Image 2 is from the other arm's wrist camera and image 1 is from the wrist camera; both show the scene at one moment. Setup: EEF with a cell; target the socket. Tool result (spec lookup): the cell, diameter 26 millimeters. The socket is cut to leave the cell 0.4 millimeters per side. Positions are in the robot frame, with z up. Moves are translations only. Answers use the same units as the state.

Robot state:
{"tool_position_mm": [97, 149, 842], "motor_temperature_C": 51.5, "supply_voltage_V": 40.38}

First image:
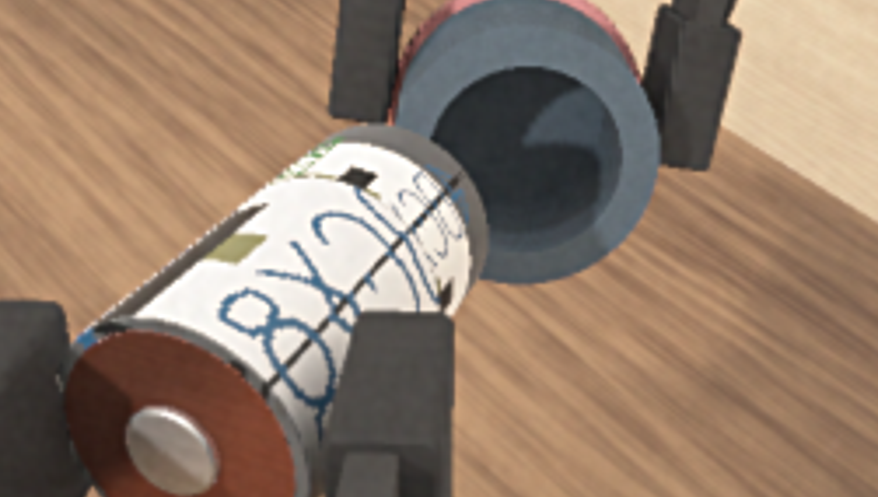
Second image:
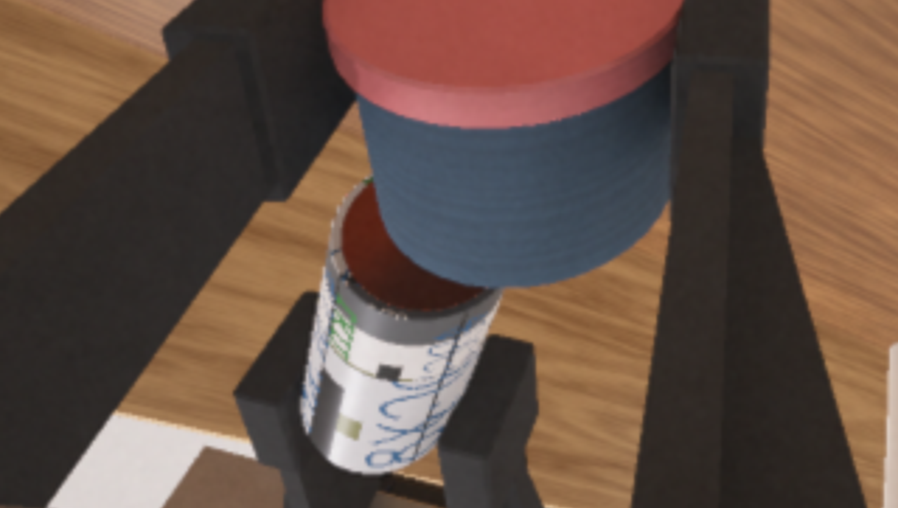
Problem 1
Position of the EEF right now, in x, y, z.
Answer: [97, 149, 842]
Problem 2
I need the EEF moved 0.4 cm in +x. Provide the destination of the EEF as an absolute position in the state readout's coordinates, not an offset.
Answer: [101, 149, 842]
